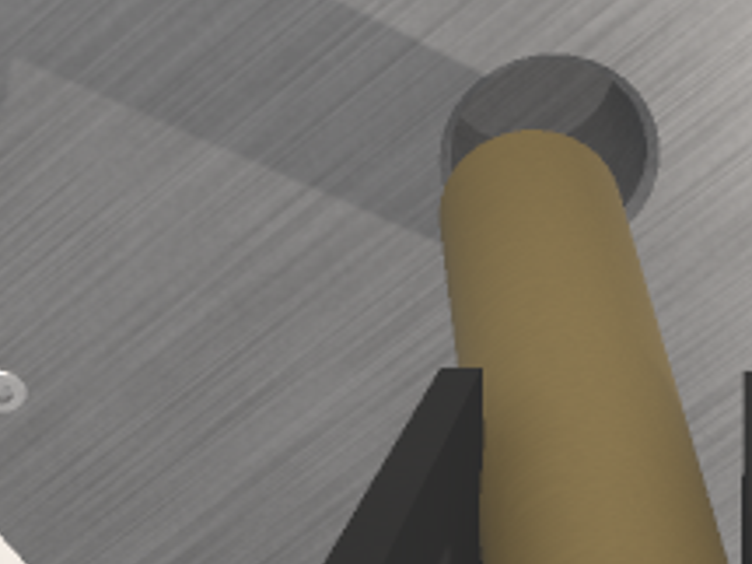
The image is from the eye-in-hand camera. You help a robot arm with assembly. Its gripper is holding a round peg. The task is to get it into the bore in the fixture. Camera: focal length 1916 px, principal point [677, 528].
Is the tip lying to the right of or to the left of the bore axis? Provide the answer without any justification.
left

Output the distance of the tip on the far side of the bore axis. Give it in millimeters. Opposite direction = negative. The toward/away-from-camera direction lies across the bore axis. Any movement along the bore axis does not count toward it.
2.7

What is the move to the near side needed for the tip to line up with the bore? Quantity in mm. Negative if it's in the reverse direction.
2.7

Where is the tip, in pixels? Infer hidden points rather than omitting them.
[530, 214]

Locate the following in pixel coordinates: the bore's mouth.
[550, 159]

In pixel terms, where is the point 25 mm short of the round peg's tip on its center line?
[559, 353]

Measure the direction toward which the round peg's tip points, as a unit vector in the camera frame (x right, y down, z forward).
[-0.16, -0.59, 0.79]

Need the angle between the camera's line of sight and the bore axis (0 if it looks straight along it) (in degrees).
26.1°

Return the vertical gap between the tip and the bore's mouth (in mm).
4.7 mm

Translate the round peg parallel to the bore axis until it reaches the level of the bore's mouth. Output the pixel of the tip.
[525, 191]
